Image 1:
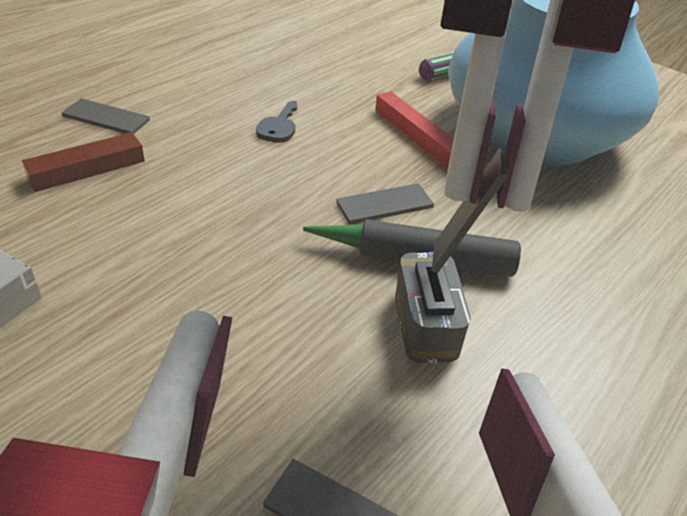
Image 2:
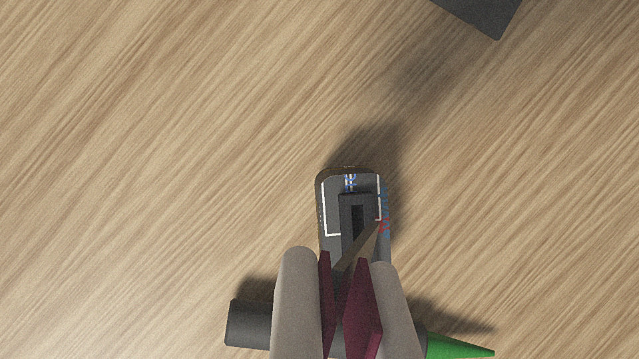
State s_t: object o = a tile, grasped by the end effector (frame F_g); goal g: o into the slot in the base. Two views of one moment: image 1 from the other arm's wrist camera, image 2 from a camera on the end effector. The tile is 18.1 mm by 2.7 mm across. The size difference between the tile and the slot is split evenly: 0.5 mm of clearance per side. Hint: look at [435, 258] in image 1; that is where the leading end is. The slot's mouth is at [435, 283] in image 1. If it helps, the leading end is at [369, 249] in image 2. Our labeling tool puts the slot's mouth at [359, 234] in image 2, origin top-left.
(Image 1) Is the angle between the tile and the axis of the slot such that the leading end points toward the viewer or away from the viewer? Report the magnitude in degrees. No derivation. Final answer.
toward, 8°
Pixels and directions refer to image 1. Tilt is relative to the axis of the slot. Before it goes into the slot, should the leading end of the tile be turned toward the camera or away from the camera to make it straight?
away
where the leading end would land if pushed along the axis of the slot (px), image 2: [363, 240]
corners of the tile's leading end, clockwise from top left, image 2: [371, 220], [380, 222], [367, 278], [358, 275]
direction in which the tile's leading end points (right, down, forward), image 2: [0.27, -0.16, 0.95]
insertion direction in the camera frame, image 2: [-0.08, -0.14, 0.99]
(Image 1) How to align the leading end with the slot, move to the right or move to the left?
right
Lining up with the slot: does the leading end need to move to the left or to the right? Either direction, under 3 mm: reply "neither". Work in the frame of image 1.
neither
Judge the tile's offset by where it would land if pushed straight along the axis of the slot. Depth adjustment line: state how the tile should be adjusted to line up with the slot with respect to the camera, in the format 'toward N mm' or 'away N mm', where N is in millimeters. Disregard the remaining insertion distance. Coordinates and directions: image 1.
toward 1.5 mm
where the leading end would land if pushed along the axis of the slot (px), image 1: [431, 280]
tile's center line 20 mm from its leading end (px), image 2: [354, 270]
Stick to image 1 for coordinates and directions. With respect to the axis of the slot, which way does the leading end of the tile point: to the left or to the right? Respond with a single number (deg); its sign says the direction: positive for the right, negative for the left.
-19
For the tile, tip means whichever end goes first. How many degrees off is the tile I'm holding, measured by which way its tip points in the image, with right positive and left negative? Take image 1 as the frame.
-19°
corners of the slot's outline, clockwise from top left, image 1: [426, 266], [435, 266], [444, 301], [435, 301]
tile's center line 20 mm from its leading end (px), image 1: [463, 219]
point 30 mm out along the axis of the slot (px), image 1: [448, 224]
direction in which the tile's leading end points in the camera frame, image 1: [-0.41, 0.70, 0.59]
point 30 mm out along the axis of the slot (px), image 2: [375, 260]
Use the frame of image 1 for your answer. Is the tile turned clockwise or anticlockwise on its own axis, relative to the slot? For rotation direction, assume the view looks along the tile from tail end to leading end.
clockwise
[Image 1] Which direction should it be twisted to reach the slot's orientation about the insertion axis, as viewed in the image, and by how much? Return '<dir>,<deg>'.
counterclockwise,16
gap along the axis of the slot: 11.7 mm
